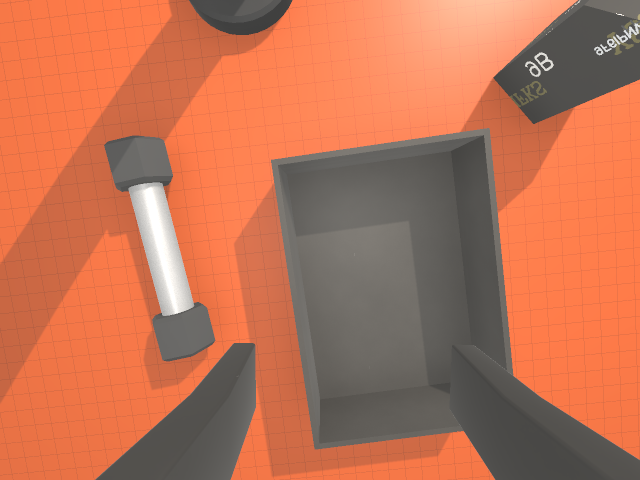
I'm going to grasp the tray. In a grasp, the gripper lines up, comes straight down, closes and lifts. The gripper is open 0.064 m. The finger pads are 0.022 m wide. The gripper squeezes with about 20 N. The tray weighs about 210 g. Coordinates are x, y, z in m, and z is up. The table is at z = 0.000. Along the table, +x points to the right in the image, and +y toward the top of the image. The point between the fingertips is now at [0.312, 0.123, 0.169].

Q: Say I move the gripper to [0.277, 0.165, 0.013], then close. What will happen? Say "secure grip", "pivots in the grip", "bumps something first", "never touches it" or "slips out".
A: secure grip

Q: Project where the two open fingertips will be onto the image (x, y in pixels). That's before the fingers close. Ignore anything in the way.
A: [251, 227] and [331, 227]

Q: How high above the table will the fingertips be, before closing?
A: 0.013 m

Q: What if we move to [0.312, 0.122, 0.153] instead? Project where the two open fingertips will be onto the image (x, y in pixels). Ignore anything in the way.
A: [264, 357] and [433, 359]

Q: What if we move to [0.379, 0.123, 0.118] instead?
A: [417, 323] and [549, 324]

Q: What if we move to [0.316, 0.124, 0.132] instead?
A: [281, 330] and [426, 331]

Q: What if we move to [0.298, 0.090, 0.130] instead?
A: [245, 401] and [385, 402]

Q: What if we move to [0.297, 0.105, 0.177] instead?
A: [205, 443] and [412, 445]

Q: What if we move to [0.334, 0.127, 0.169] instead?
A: [322, 364] and [518, 366]

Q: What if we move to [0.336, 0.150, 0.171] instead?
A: [331, 297] and [534, 298]
